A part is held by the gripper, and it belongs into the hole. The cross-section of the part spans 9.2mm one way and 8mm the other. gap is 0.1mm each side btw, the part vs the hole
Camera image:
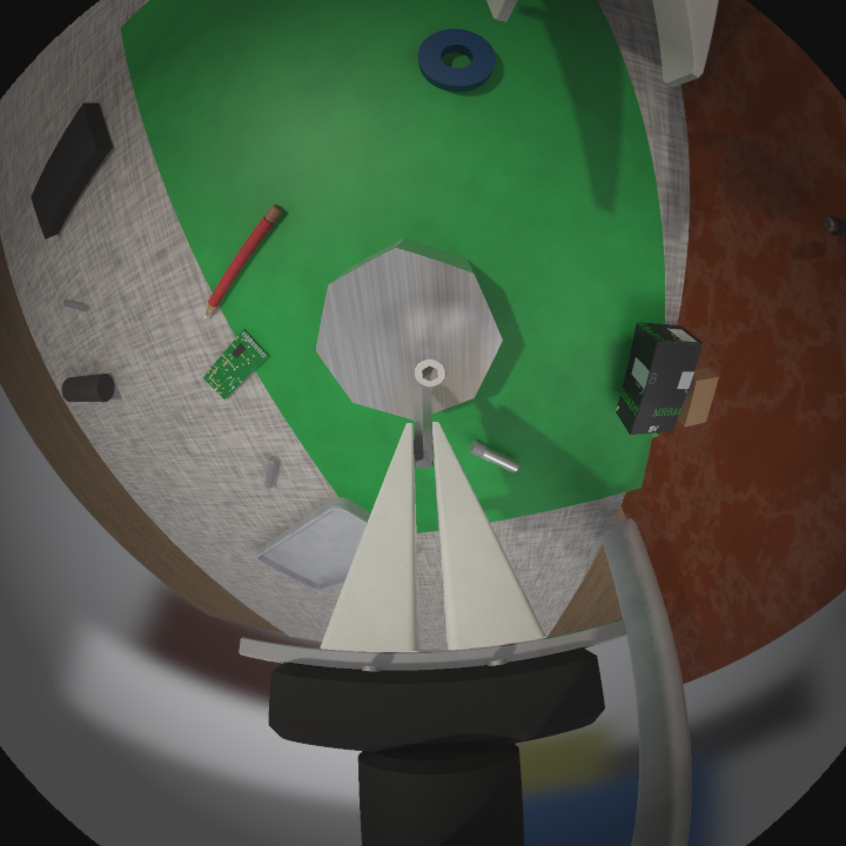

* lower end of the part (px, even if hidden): [422, 391]
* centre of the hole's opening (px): [430, 373]
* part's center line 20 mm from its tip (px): [423, 424]
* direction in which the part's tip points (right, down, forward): [-0.01, -0.79, 0.61]
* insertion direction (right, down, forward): [0.05, -0.62, 0.79]
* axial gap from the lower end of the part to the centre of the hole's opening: 14.3 mm
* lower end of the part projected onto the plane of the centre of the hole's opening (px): [424, 376]
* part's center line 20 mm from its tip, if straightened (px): [420, 415]
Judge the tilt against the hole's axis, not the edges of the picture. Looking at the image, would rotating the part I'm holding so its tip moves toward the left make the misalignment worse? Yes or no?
Yes
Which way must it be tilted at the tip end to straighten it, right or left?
right
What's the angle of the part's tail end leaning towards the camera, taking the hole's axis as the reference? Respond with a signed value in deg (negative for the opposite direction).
-14.3
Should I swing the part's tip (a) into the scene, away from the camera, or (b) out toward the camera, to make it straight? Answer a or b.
a
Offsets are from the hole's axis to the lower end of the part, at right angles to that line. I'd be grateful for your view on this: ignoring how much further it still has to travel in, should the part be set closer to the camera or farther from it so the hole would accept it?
closer
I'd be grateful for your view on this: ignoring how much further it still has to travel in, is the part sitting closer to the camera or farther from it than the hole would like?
farther
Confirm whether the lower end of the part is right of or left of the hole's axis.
left
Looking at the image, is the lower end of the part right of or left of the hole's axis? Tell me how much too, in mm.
3.0 mm left
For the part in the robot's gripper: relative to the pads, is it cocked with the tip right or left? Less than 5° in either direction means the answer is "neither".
neither
